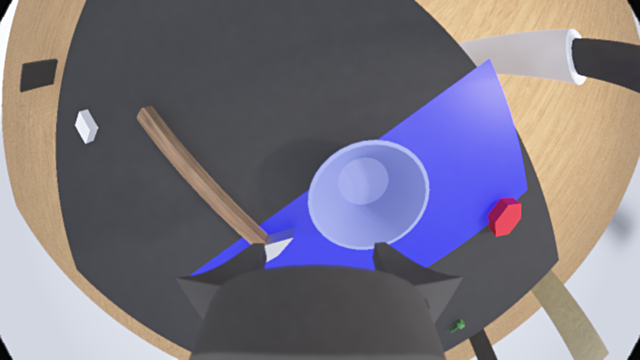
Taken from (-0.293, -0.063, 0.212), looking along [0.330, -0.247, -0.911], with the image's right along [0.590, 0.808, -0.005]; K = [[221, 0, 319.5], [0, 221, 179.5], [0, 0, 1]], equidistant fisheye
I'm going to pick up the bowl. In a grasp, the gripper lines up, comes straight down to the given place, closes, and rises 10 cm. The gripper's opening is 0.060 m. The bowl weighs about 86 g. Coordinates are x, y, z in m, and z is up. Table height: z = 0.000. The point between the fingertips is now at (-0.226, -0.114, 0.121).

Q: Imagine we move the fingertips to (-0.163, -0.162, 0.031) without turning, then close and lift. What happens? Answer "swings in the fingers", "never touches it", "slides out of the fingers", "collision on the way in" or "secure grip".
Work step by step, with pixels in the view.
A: Open fingertips: (290, 248) and (345, 248)
Their height above the table: 0.031 m
Way in: clear.
Between the pads: nothing. They close 0.008 m to the side of it.
Answer: never touches it

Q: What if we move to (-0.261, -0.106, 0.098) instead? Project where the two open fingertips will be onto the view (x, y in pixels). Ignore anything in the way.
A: (243, 179) and (346, 178)

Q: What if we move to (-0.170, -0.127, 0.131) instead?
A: (307, 316) and (394, 311)
